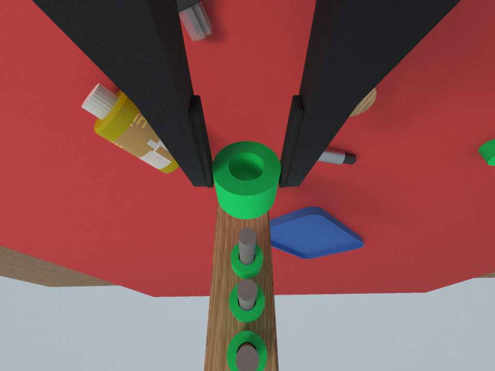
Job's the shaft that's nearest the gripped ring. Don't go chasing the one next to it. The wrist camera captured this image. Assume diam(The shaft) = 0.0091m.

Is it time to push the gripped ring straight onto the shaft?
Yes. It's lined up and straight, so slide it straight on.
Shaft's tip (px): (247,236)
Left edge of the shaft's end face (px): (238,236)
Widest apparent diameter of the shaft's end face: 18 px
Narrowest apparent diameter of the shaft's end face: 17 px
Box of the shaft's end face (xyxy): [238, 227, 256, 244]
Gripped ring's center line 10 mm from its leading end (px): (246,176)
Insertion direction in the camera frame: [0.00, 0.55, 0.83]
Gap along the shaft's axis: 42 mm
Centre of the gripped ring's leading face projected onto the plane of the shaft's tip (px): (246,236)
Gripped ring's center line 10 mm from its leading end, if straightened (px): (246,176)
